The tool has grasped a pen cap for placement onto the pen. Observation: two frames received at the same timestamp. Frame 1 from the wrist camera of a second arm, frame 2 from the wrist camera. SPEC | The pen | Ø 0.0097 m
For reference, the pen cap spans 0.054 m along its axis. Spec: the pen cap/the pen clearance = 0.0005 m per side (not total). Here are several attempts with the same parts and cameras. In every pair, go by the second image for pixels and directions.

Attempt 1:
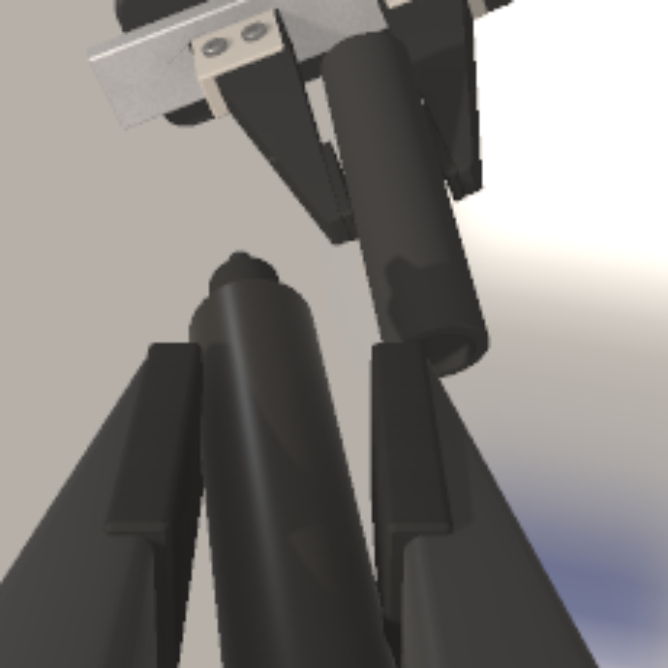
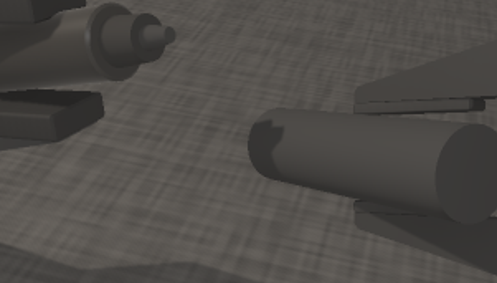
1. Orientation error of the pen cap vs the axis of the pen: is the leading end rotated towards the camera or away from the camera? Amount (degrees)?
away, 22 degrees
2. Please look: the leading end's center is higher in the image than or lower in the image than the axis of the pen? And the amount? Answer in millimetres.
lower, 21.6 mm
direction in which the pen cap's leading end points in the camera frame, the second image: [-0.48, -0.09, 0.87]

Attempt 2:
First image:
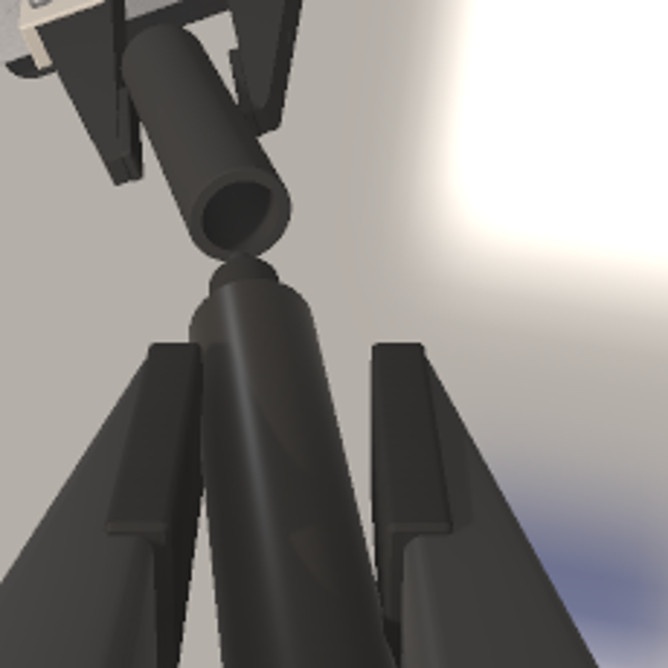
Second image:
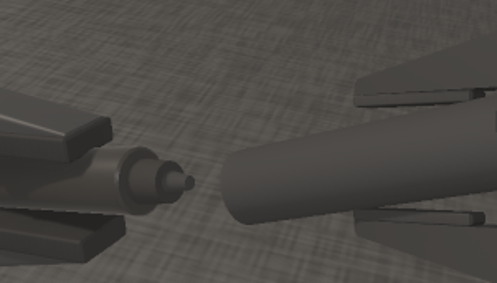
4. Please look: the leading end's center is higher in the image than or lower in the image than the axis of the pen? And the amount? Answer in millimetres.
lower, 0.6 mm
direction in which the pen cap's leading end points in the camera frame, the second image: [-0.76, 0.16, 0.63]

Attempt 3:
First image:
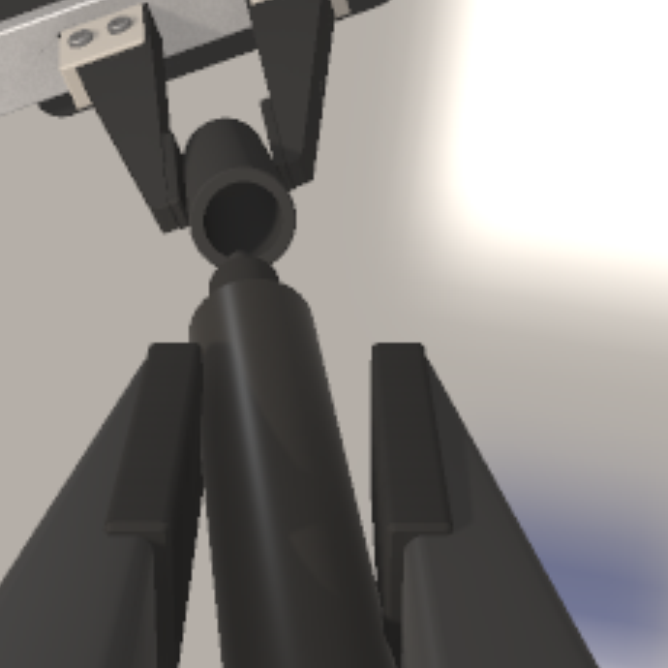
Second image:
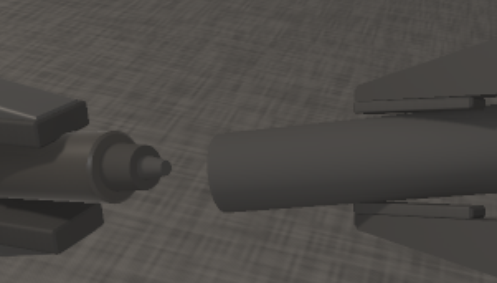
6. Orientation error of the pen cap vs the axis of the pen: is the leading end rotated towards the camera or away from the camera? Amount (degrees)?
towards, 21 degrees
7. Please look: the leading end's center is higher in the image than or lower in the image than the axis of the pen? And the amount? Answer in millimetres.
lower, 0.8 mm
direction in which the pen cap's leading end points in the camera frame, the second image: [-0.94, 0.09, 0.32]

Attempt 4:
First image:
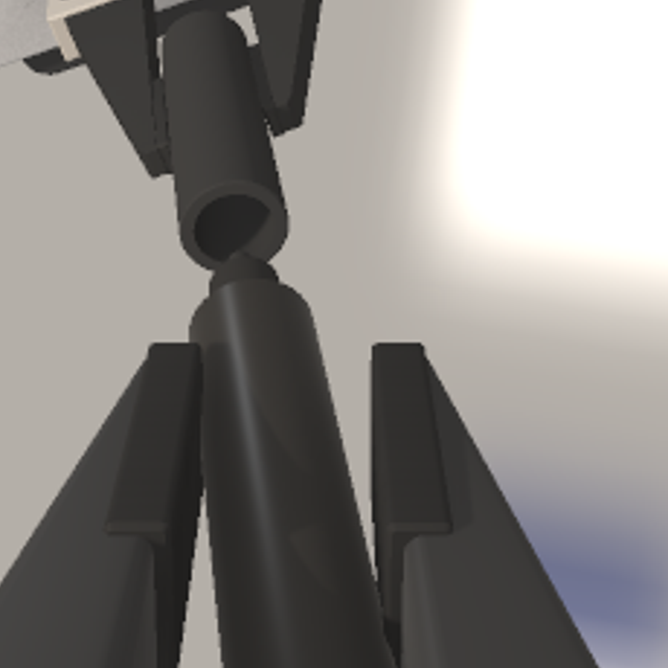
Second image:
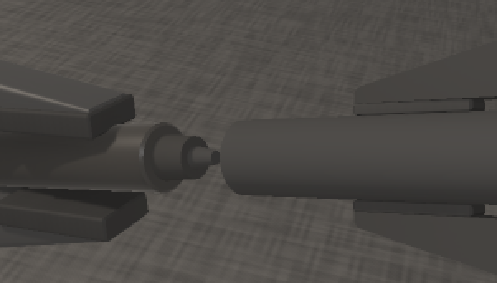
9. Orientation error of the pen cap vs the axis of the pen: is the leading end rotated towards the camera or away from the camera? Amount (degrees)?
0 degrees
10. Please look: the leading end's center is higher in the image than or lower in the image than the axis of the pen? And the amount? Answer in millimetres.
0.0 mm
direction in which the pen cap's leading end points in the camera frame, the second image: [-0.77, 0.00, 0.64]
